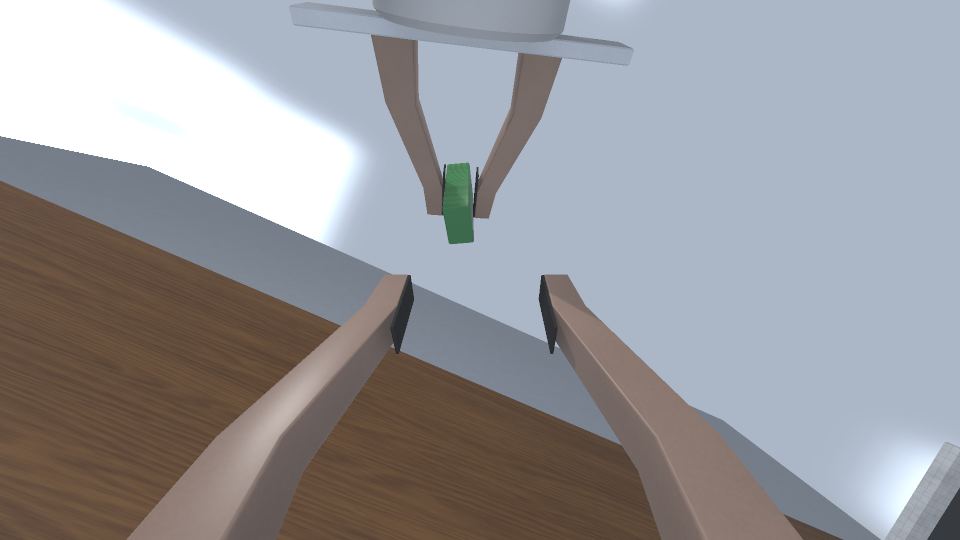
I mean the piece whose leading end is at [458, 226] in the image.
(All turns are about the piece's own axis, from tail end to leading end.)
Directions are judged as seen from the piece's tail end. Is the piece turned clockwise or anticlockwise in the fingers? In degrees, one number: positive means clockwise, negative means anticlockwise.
10

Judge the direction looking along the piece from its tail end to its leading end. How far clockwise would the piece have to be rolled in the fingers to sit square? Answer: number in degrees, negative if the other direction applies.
-10
